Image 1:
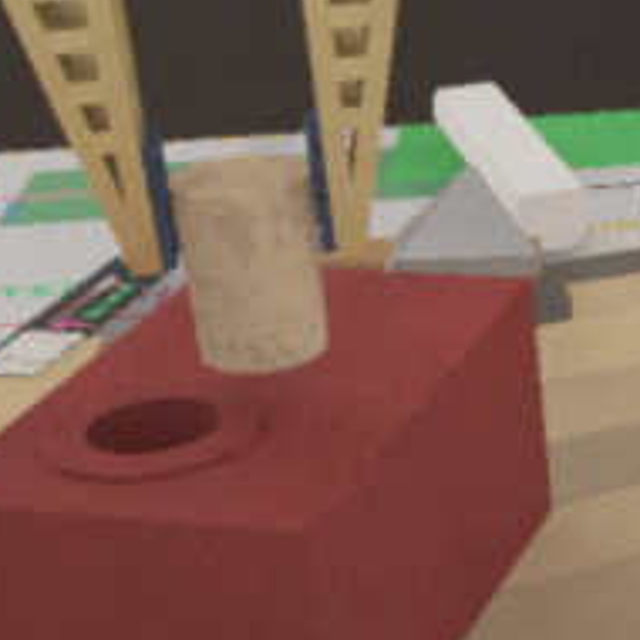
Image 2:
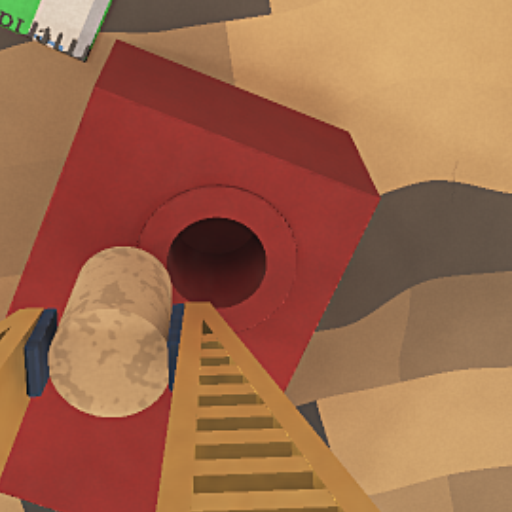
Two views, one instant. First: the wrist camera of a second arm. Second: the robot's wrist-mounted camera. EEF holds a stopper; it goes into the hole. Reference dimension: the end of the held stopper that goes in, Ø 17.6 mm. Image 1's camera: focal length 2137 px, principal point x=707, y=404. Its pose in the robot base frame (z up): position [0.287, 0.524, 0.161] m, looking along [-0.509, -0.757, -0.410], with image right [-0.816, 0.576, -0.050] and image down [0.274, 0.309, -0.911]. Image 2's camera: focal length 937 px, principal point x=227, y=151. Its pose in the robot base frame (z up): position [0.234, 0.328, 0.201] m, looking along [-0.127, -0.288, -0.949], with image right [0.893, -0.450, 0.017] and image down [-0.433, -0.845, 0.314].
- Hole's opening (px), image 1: x=153, y=425
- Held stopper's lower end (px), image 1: x=265, y=348
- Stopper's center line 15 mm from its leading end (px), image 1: x=249, y=243
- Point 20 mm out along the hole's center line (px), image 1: x=129, y=287
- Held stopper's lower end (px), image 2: x=124, y=289
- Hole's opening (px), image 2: x=216, y=263
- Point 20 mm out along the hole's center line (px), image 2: x=217, y=315
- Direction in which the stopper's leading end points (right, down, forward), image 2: [-0.02, -0.31, 0.95]
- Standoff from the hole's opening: 9 mm
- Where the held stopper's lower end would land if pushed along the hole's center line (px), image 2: x=128, y=267
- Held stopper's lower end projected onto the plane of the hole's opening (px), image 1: x=274, y=410
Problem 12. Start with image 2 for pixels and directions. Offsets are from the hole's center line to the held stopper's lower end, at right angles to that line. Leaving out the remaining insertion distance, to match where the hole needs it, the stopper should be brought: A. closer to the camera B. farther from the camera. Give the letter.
A
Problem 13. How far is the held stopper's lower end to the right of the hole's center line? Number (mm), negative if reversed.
-16
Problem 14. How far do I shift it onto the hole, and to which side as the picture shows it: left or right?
16 mm to the right
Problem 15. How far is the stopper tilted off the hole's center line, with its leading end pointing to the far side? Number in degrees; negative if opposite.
0
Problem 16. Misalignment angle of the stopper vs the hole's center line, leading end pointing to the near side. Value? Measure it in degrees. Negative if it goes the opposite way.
0
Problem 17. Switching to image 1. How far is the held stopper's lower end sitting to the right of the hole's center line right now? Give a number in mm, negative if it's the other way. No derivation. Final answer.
+16
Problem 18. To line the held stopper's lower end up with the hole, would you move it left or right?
Left
